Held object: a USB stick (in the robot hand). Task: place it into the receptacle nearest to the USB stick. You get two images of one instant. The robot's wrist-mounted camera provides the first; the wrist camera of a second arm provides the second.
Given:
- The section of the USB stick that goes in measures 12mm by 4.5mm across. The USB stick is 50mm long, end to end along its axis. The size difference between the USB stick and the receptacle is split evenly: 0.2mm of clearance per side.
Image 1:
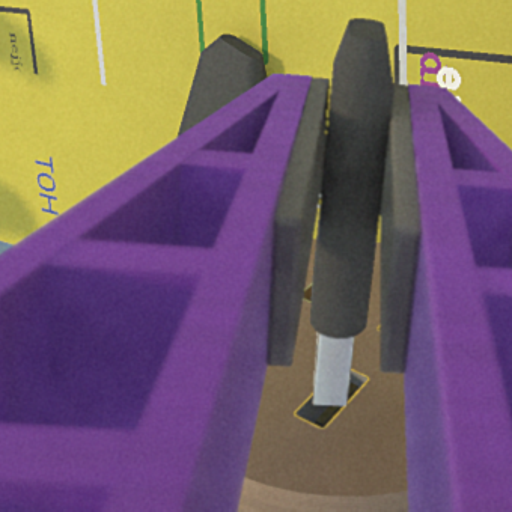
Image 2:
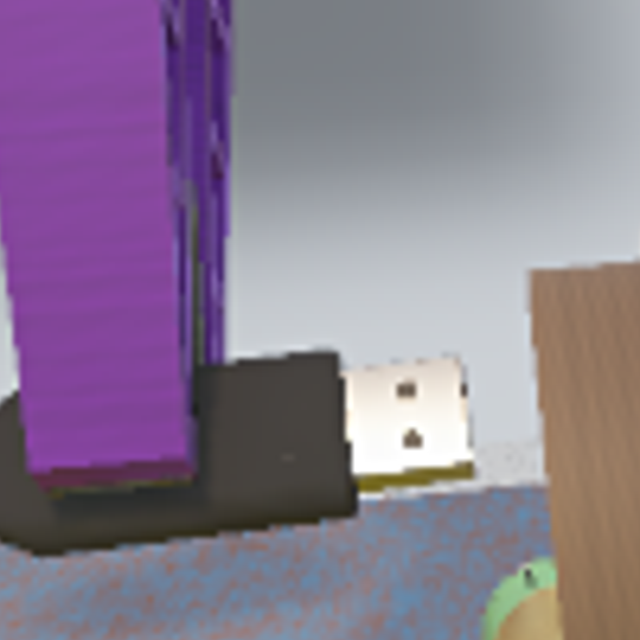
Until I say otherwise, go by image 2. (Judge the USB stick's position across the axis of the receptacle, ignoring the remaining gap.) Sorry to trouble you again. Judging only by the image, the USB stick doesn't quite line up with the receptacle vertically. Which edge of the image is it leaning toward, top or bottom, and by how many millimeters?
Top, 4.7 mm

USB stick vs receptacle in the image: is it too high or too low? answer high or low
high

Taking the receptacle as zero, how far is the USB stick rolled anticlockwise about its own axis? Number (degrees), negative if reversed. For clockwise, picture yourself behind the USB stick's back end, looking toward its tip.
32.6

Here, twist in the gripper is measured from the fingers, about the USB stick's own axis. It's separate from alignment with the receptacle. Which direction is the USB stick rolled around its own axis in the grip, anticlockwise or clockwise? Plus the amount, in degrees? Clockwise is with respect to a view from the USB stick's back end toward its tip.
2.7° anticlockwise

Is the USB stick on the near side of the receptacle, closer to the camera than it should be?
No

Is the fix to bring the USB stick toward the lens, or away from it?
Toward the lens, 1.2 mm.

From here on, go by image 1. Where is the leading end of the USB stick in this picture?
[330, 376]

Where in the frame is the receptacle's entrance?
[332, 395]

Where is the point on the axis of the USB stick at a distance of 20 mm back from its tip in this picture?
[344, 246]

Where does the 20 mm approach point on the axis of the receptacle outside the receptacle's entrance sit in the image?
[343, 277]

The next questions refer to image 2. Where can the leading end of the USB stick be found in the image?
[468, 416]

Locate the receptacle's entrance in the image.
[546, 456]

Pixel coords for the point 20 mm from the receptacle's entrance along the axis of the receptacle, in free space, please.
[346, 475]

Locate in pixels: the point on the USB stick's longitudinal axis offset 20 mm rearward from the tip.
[269, 441]

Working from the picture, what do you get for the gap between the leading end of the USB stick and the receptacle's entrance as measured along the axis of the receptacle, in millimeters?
7.4

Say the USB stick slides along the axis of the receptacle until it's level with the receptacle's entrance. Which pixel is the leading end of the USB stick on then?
[541, 409]

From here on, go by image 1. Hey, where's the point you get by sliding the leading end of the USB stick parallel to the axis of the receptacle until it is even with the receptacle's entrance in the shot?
[326, 419]
